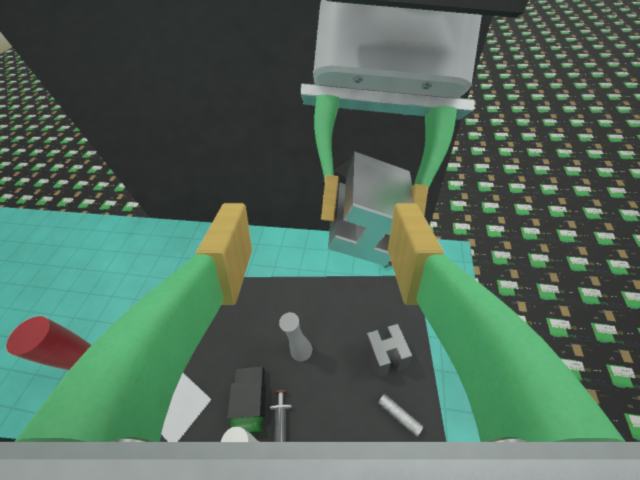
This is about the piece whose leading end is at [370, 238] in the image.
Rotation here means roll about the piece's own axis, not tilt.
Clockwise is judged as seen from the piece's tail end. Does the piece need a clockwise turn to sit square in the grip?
Yes
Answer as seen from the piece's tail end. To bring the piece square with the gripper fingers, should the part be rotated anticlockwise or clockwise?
Clockwise
